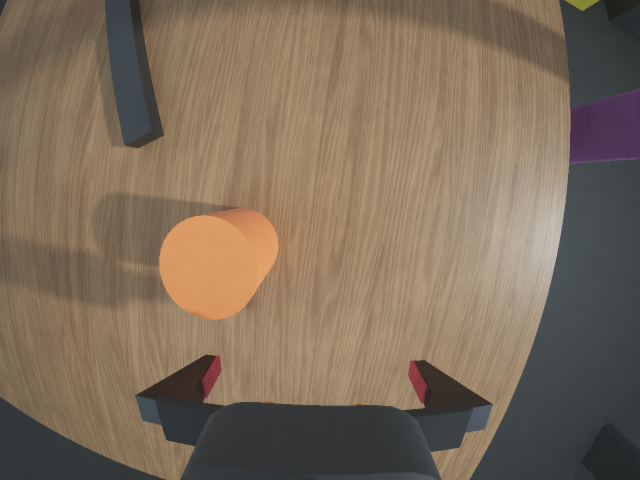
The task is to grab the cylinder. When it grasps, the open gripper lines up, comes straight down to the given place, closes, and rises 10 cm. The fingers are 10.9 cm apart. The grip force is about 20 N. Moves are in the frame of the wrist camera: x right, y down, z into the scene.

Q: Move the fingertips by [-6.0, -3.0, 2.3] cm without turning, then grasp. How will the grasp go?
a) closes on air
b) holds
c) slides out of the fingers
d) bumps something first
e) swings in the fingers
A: c

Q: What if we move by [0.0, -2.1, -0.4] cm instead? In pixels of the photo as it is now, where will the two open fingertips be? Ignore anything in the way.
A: [216, 331] and [413, 336]

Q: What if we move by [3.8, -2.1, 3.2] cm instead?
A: [289, 317] and [449, 317]
